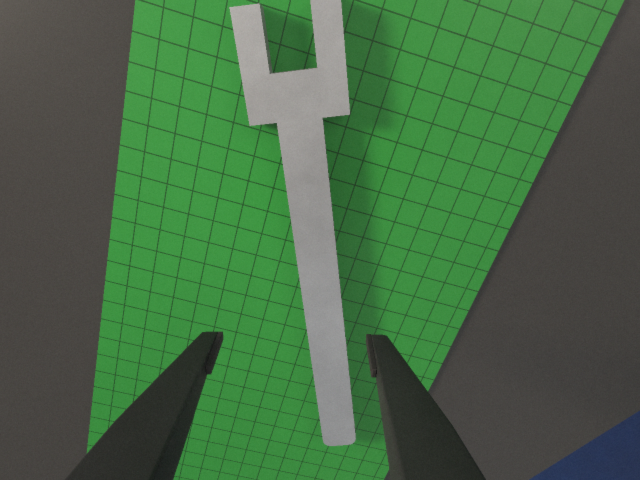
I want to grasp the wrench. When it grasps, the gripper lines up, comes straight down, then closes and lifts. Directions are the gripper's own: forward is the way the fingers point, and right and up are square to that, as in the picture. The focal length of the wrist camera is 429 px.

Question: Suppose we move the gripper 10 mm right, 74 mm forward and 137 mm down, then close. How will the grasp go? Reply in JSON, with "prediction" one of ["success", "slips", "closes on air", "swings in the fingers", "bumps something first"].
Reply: {"prediction": "swings in the fingers"}

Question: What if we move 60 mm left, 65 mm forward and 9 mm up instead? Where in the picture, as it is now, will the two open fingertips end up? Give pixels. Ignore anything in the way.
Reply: (141, 254) and (252, 256)

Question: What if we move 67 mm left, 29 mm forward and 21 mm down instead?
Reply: (111, 332) and (231, 334)

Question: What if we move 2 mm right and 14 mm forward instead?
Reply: (234, 318) and (368, 320)

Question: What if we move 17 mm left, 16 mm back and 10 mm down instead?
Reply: (177, 376) and (327, 378)

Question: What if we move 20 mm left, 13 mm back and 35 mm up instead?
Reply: (160, 279) and (324, 281)

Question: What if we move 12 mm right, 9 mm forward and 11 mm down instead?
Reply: (254, 343) and (387, 346)

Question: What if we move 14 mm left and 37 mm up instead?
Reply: (182, 259) and (336, 261)

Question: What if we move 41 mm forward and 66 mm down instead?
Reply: (245, 386) and (352, 388)
